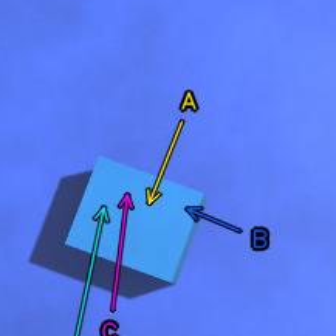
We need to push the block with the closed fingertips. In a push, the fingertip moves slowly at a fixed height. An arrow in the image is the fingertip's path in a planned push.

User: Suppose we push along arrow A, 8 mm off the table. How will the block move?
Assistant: It slides along with almost no turn.
